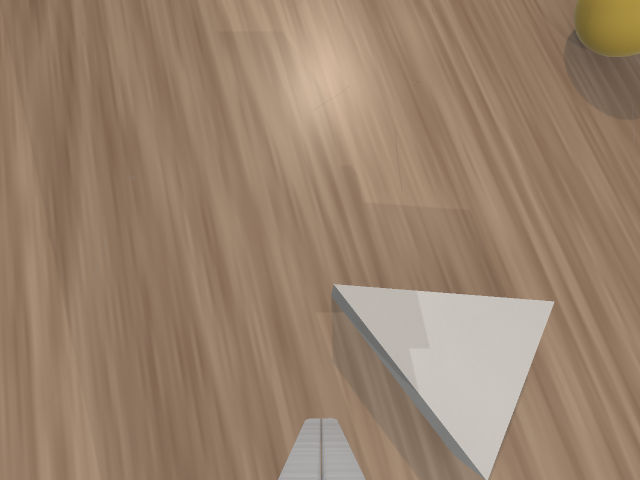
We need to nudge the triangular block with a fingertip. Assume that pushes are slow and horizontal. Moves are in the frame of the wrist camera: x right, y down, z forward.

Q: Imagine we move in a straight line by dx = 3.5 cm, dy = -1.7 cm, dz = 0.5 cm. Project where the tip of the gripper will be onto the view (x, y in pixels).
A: [438, 359]

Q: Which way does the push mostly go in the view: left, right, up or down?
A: right

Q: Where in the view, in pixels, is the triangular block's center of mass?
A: [443, 350]

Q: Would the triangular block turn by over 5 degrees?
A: No
